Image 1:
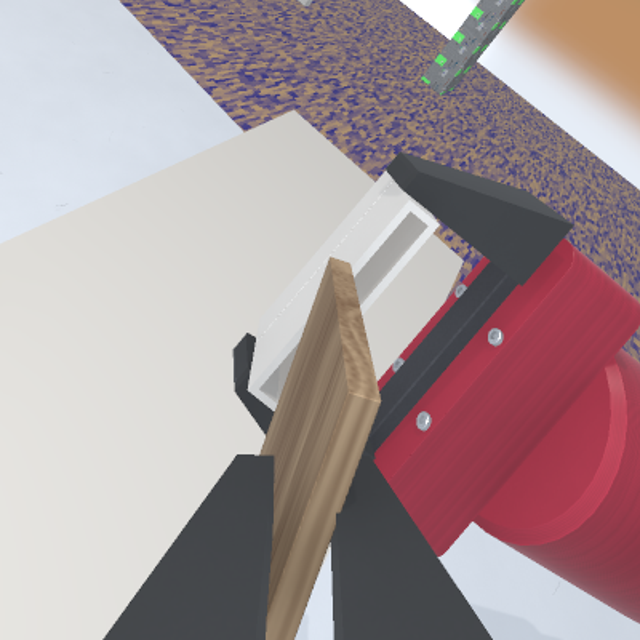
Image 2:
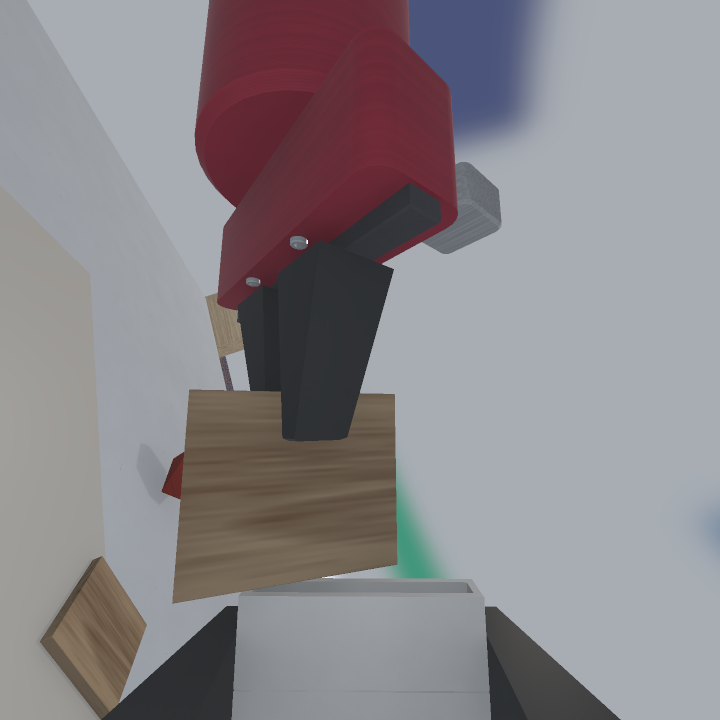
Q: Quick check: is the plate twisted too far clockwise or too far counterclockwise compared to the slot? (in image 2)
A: counterclockwise
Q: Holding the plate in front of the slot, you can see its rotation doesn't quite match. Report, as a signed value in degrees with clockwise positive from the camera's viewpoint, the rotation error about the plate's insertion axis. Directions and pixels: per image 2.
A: -21 degrees
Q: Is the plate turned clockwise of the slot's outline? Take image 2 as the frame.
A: No.
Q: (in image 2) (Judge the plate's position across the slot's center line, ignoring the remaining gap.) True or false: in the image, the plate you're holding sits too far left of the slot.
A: True
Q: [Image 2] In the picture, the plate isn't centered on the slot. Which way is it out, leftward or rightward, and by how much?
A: Leftward, 19.2 mm
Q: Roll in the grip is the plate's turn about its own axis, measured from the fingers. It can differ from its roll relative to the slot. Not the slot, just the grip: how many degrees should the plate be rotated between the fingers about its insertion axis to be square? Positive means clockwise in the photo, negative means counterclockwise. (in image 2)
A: -18°
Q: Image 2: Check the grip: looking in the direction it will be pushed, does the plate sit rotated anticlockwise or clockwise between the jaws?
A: It sits rotated clockwise between the jaws.
